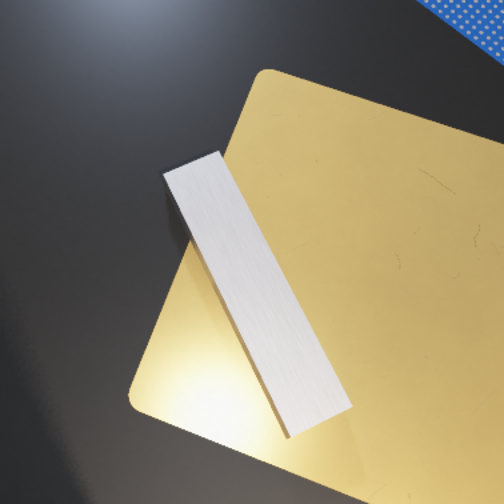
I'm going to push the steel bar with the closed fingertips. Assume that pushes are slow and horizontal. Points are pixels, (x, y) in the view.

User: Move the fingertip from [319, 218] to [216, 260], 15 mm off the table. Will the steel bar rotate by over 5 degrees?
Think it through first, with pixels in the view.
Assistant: In the view, it goes mostly left.
The center of mass is at [250, 287].
The push's line passes above the center of mass.
Pushing left, above the center of mass, turns it counterclockwise.
Answer: Yes
